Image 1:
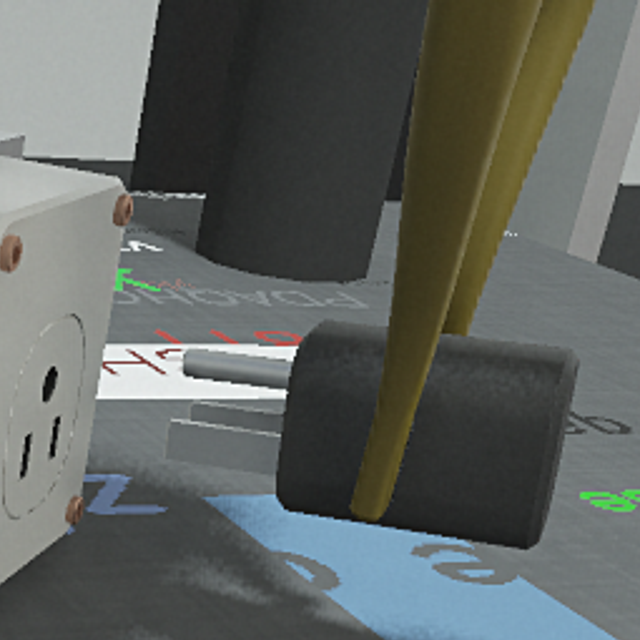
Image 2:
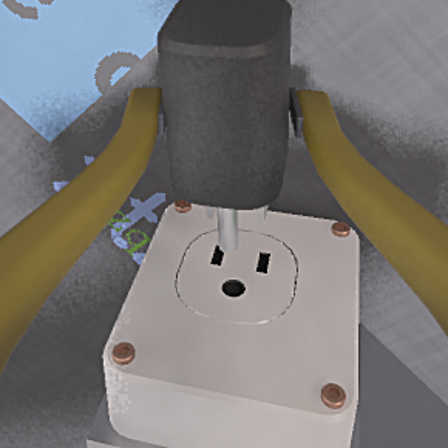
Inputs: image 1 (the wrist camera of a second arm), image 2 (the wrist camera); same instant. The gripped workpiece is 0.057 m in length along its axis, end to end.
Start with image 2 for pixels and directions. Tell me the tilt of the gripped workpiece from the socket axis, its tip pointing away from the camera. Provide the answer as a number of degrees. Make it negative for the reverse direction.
4
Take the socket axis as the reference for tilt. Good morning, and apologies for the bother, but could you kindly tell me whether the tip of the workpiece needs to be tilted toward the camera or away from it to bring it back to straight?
Toward
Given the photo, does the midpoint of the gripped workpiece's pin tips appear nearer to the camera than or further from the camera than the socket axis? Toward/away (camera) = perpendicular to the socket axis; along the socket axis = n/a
nearer
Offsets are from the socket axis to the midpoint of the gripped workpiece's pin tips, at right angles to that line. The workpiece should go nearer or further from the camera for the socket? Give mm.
Further, 9 mm.
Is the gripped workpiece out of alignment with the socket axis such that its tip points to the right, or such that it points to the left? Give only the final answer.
right
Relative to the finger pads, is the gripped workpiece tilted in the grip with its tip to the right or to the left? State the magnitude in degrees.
right, 3°
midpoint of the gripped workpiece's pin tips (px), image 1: (181, 397)
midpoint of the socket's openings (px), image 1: (44, 418)
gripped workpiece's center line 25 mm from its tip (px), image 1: (337, 419)
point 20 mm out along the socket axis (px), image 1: (156, 446)
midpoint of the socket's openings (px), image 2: (237, 272)
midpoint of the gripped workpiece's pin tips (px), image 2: (233, 229)
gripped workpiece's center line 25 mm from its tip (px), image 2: (230, 147)
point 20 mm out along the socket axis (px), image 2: (239, 214)
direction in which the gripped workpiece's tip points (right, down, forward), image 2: [0.05, 0.85, 0.52]
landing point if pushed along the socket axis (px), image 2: (231, 296)
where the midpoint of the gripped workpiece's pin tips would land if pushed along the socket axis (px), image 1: (52, 367)
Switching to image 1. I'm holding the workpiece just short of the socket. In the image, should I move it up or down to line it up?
down
